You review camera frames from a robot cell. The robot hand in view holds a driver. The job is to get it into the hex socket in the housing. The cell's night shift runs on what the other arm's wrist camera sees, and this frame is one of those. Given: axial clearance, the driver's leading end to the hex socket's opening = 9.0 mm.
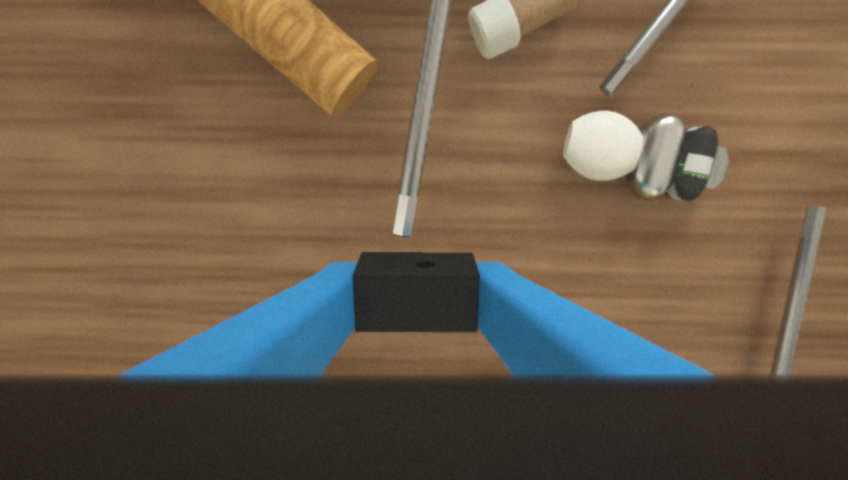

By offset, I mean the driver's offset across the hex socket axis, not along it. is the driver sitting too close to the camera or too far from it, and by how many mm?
too close to the camera, 3.8 mm

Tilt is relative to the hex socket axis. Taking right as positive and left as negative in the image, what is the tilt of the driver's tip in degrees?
-10°

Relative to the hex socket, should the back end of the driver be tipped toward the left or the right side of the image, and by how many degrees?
Toward the left side, 10 degrees

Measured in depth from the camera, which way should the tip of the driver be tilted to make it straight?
Away from the camera
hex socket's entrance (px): [425, 264]
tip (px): [401, 235]
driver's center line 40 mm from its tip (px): [429, 66]
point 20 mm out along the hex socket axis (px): [425, 188]
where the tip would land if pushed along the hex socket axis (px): [402, 269]
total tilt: 12°
